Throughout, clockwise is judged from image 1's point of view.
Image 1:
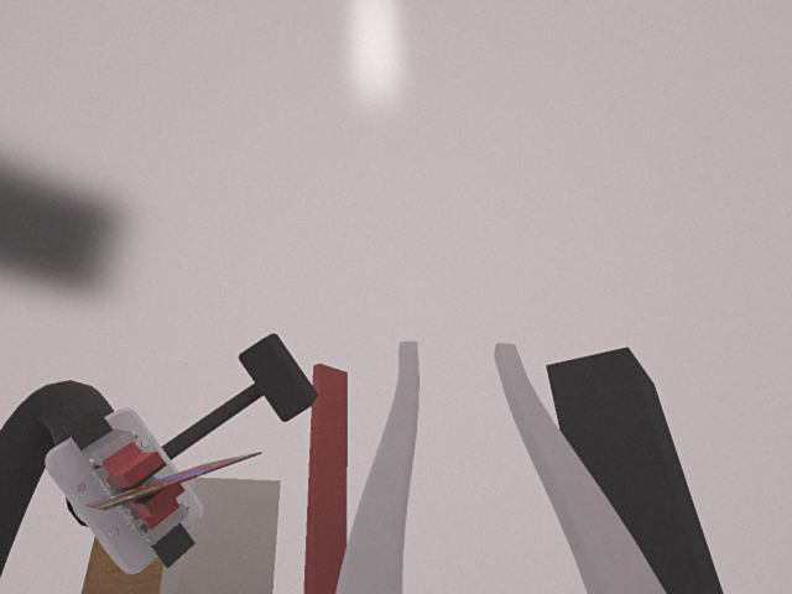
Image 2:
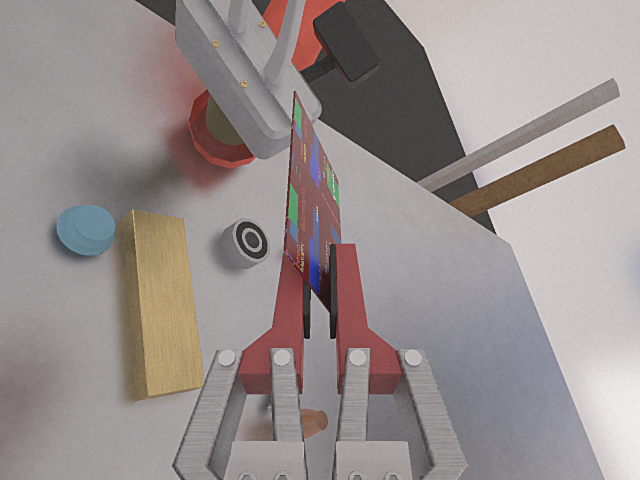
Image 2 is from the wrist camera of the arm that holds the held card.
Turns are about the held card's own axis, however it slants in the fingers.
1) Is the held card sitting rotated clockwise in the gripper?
Yes
